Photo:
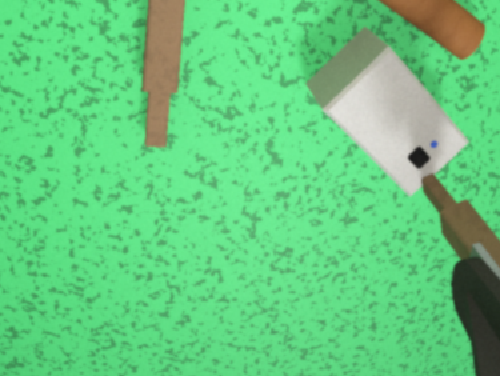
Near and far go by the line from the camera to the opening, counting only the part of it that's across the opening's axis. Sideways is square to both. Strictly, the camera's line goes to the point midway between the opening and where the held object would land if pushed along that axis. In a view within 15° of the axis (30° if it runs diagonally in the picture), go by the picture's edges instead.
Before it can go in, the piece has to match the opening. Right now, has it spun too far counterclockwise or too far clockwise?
clockwise

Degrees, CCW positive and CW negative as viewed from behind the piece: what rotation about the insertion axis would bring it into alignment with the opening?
25°

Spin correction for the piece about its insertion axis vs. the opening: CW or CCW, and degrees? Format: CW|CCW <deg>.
CCW 25

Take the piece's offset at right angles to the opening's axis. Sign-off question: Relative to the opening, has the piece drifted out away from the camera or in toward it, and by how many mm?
Out away from the camera, 8.5 mm

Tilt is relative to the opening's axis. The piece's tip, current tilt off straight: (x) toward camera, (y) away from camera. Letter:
x

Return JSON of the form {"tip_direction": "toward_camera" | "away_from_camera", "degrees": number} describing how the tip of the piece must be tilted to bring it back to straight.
{"tip_direction": "away_from_camera", "degrees": 2}
